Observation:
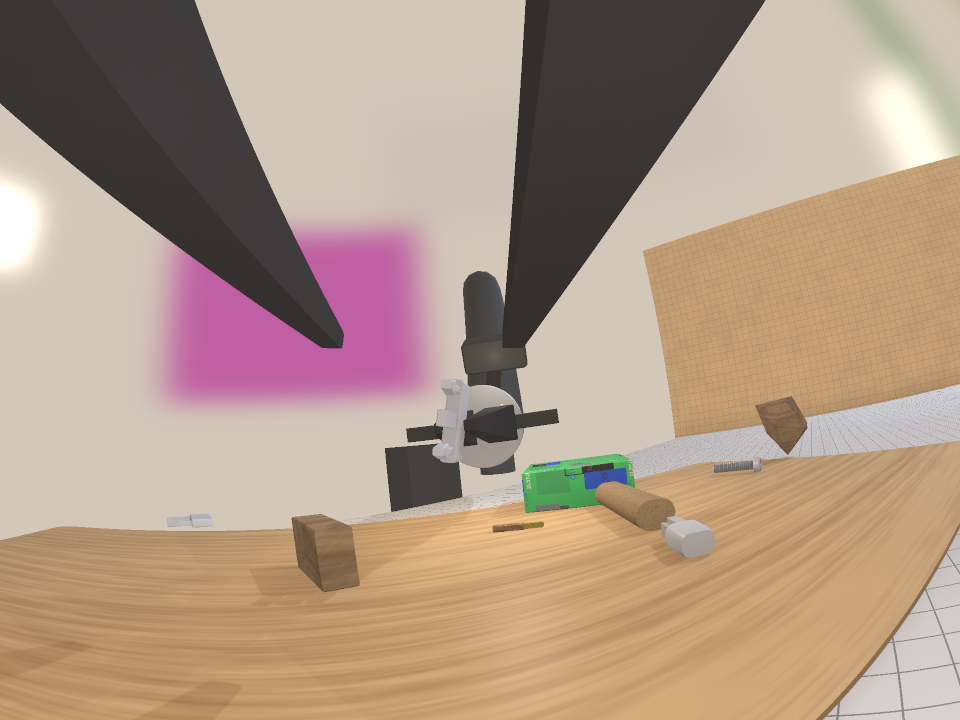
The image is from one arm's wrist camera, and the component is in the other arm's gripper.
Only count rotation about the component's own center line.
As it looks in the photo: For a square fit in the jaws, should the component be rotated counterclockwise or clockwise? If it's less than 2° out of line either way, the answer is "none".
Counterclockwise

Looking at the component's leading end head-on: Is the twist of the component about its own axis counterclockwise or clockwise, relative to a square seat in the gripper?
Clockwise

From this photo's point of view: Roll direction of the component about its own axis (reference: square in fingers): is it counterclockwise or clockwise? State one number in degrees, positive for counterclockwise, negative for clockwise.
-13
